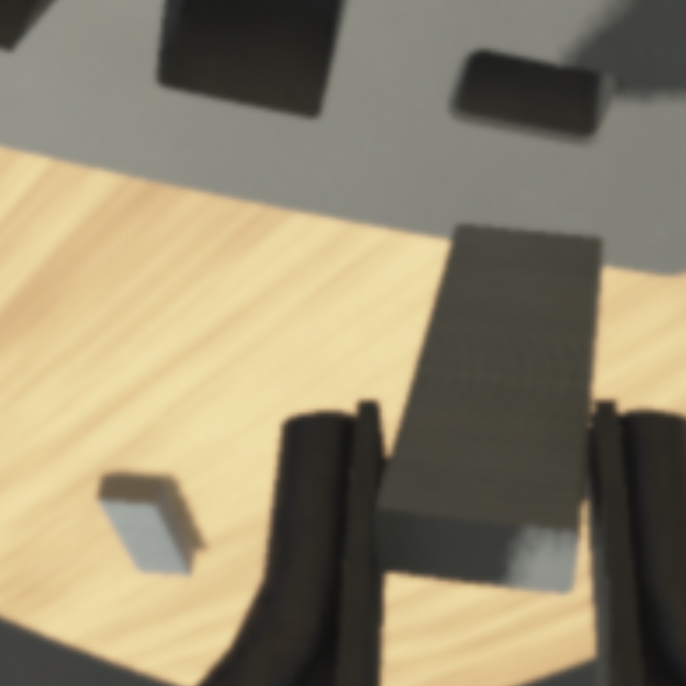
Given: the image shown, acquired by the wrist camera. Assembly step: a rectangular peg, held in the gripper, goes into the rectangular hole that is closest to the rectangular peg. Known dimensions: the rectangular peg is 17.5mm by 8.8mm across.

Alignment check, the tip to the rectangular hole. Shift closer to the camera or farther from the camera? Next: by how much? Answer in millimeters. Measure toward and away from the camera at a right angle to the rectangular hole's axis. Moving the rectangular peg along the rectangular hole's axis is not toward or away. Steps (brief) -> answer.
Tip at (527, 261), rectangular hole at (535, 98)
Gap along the axis ≈ 22.5 mm
Pushed straight in, it lands at (522, 131)
Its miss has a component of 32.7 px farther from the camera
Scale that way ≈ 5.76 px/mm
Offset = 32.7 / 5.76 = 5.7 mm
Answer: closer, 5.7 mm

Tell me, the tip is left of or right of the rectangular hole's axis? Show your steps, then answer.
Tip at (527, 261), rectangular hole at (535, 98)
Gap along the axis ≈ 22.5 mm
Pushed straight in, it lands at (522, 131)
Its miss has a component of 14.8 px left
Scale that way ≈ 7.74 px/mm
Offset = 14.8 / 7.74 = 1.9 mm
Answer: left

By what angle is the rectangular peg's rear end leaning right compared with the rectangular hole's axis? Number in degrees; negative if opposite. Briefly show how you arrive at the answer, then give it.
Tip at (527, 261)
30 mm back along its center line: (496, 437)
If it were straight, that would be at (536, 484)
The difference has a component of 36.7 px left
At about 10.28 px/mm, that's 36.7 / 10.28 = 3.6 mm
Its rear end leans asin(3.6 / 30) = 7° that way, so its tip points right
Answer: -7

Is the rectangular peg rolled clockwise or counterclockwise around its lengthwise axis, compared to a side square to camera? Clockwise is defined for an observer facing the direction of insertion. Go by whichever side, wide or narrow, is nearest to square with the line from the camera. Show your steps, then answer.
Across its tip, its midline runs from (453, 253) to (602, 268)
Square to the camera, that would run from (453, 248) to (601, 274)
So it's rolled about 5° counterclockwise
Answer: counterclockwise

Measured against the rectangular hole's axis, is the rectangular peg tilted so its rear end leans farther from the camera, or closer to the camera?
closer

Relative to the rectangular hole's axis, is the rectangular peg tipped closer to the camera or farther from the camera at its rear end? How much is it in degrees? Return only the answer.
closer, 14°

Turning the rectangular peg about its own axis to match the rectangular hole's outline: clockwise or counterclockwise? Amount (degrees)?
clockwise, 14°

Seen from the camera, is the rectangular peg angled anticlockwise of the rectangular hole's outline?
Yes
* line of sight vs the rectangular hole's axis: 41°
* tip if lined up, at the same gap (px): (542, 228)
